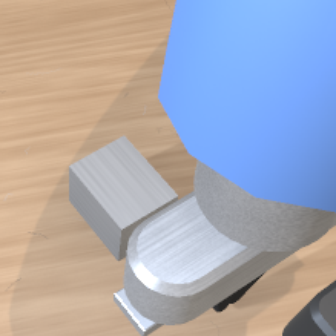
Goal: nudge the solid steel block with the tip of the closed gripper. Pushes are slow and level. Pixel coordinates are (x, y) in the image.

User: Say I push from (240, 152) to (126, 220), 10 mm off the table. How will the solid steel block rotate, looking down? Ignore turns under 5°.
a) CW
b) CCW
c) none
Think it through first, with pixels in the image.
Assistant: In the image, it goes mostly left.
The center of mass is at (121, 198). Projected to the push's height, it's at (120, 202).
The push's line passes below the center of mass.
Pushing left, below the center of mass, turns it clockwise.
Answer: a
